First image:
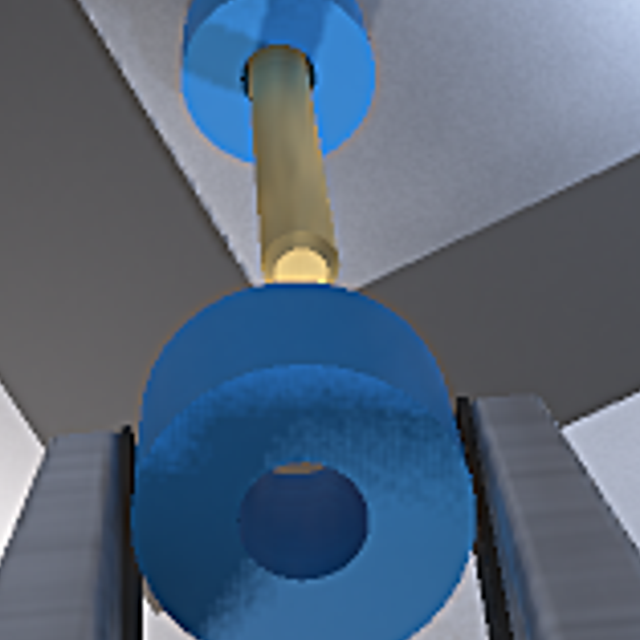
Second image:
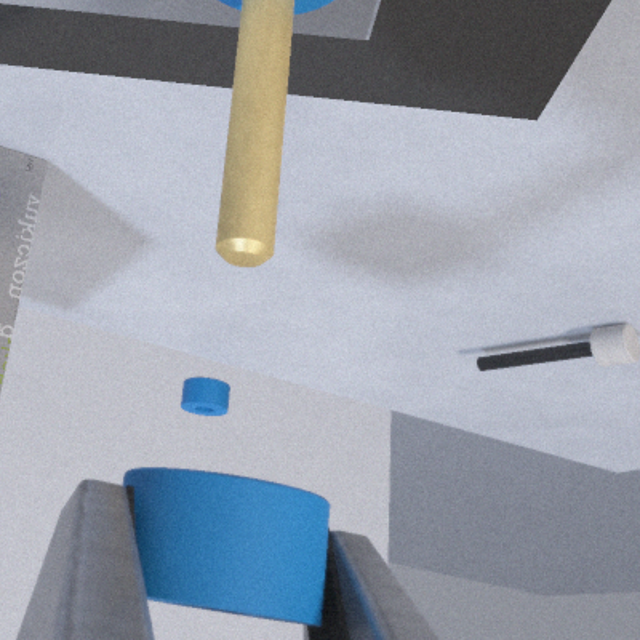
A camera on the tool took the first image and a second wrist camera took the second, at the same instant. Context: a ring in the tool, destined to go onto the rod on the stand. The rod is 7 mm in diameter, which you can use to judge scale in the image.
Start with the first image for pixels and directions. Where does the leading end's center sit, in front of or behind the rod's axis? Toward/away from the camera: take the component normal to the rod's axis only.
in front
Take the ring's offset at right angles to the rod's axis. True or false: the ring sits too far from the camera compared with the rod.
False
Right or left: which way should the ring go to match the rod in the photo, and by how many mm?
Right, 1.8 mm
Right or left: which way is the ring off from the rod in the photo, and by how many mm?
Left, 1.8 mm
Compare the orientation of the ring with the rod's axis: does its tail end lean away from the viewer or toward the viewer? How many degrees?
toward, 4 deg
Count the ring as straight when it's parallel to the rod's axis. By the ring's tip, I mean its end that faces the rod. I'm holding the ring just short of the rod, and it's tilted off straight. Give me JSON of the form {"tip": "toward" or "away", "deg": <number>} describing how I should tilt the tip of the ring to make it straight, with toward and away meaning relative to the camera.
{"tip": "toward", "deg": 4}
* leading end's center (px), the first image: (294, 421)
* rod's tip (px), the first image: (301, 272)
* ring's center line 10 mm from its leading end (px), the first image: (301, 501)
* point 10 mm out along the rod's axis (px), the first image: (308, 334)
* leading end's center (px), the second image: (226, 487)
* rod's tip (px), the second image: (243, 259)
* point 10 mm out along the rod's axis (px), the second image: (235, 340)
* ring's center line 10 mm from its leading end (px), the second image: (214, 585)
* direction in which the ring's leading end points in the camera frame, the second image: [0.15, -0.90, 0.41]
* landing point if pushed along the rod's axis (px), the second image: (246, 270)
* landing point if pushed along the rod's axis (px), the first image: (278, 247)
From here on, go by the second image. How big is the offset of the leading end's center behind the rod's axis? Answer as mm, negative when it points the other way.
3.2
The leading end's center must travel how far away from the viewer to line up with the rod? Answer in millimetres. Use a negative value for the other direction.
-3.2
